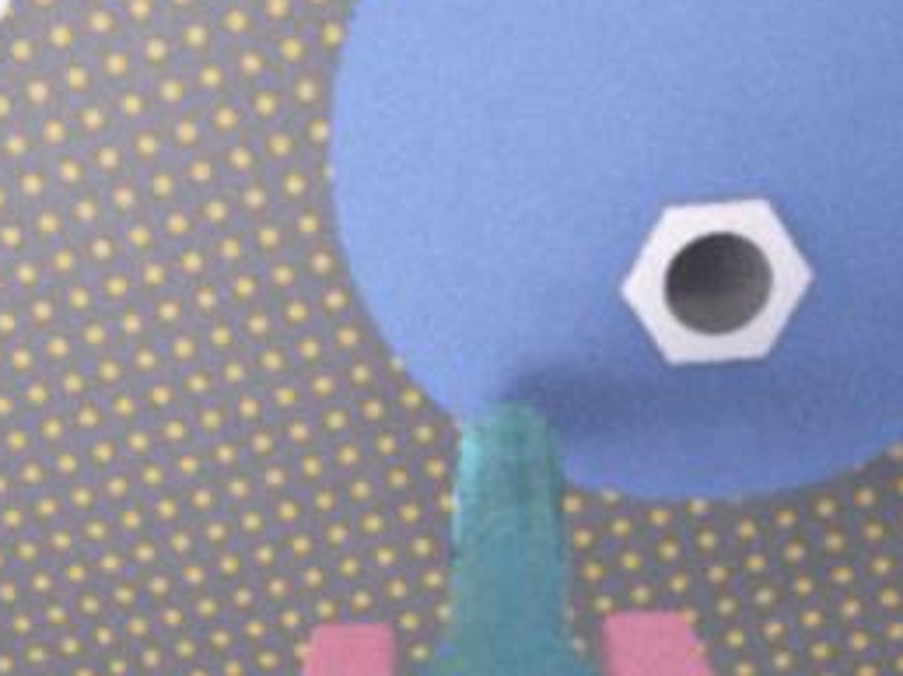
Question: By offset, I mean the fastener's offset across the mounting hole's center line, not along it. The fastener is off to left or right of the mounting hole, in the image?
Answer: Left
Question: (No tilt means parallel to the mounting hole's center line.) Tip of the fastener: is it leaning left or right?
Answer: Right.
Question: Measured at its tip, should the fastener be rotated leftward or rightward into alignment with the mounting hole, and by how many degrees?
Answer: Leftward, 2.7°
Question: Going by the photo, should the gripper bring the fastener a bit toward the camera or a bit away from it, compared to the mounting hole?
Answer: A bit toward the camera, 12.2 mm.
